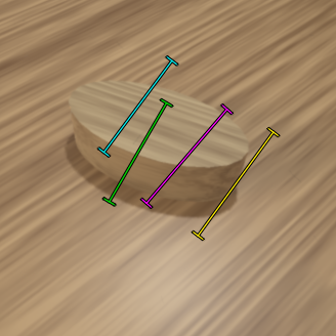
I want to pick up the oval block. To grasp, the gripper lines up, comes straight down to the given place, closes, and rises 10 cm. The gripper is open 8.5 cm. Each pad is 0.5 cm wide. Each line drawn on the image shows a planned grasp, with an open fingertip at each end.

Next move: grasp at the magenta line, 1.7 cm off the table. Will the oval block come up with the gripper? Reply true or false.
true
